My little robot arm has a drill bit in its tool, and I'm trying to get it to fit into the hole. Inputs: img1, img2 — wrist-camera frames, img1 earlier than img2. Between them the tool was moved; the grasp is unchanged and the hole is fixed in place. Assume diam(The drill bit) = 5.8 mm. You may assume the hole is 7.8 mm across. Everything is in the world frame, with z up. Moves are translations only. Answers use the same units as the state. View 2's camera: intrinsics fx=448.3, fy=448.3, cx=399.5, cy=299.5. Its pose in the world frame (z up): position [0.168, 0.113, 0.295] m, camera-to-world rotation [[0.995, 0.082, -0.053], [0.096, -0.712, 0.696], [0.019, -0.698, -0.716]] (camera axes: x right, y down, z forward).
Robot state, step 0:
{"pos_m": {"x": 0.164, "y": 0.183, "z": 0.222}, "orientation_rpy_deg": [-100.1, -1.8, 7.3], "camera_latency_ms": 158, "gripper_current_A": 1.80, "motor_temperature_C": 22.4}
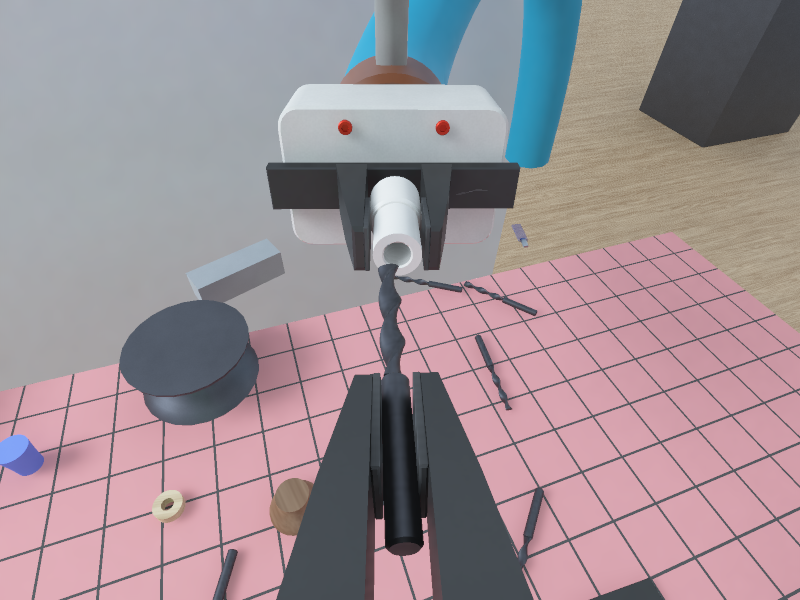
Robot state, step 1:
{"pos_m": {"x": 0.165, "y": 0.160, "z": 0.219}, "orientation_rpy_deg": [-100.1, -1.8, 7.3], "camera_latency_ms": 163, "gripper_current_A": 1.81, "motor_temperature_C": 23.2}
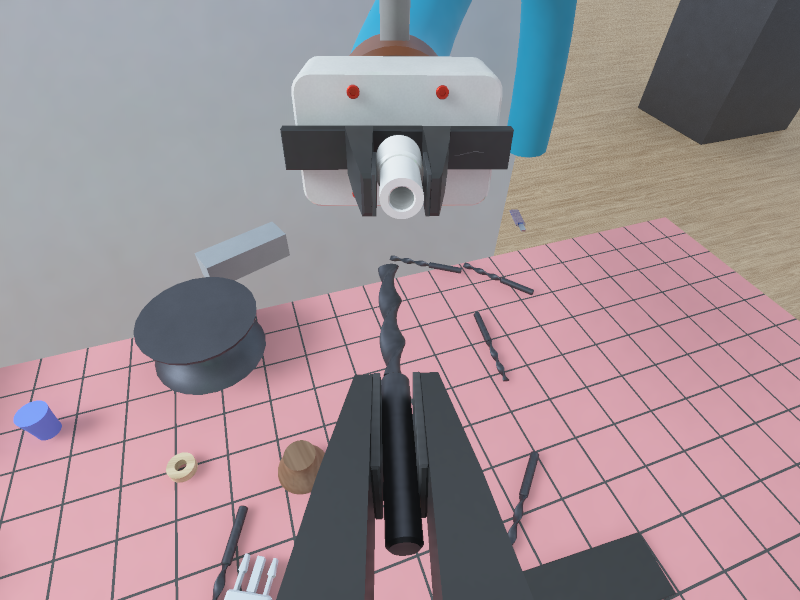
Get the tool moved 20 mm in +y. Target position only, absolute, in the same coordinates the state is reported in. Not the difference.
{"x": 0.165, "y": 0.180, "z": 0.219}

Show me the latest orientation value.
[-100.1, -1.8, 7.3]
